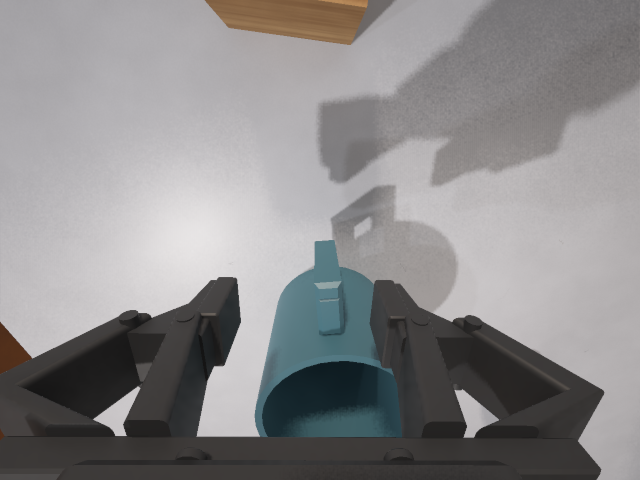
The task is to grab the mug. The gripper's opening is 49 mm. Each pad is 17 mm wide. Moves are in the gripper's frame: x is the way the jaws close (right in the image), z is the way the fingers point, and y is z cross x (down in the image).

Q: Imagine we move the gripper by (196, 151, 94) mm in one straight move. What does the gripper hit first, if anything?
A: The mug

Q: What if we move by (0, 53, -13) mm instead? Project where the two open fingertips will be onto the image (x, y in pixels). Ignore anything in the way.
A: (241, 432) and (364, 432)
